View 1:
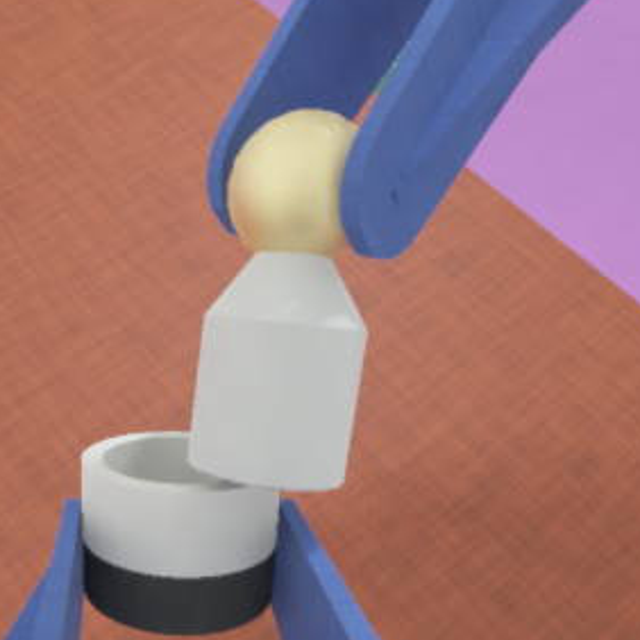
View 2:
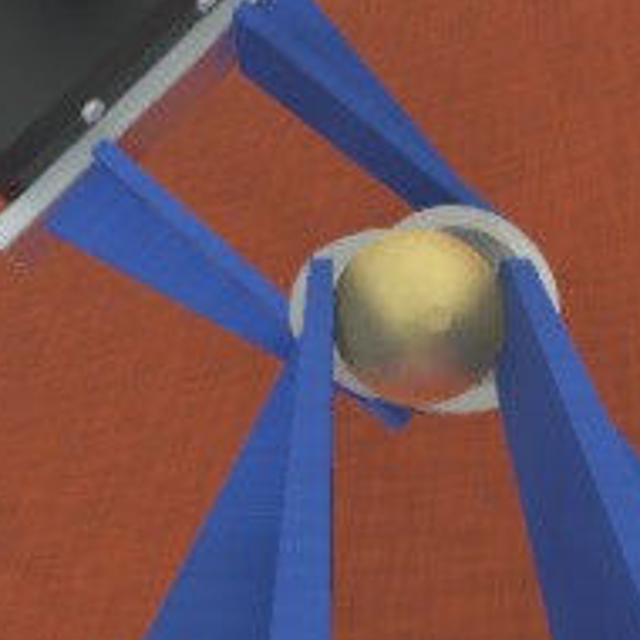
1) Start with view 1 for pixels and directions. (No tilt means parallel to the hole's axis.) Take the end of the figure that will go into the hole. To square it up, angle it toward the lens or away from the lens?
Away from the lens
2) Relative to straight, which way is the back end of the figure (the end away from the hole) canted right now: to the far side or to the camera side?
Far side
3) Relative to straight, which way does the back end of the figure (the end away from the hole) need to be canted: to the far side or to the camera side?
Camera side
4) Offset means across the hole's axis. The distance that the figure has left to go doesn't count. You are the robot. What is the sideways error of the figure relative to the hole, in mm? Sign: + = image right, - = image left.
+15.2 mm
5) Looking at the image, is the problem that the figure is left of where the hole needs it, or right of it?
It's right of it.
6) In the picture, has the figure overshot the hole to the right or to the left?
It has overshot to the right.
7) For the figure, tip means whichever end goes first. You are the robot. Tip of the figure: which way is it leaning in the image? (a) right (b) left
b
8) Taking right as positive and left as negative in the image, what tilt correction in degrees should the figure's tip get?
5°
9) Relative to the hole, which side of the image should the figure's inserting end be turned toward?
Right
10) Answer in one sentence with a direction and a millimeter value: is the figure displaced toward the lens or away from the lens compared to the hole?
It is displaced 11.4 mm toward the lens.
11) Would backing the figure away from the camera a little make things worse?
No
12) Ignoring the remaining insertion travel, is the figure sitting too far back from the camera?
No.
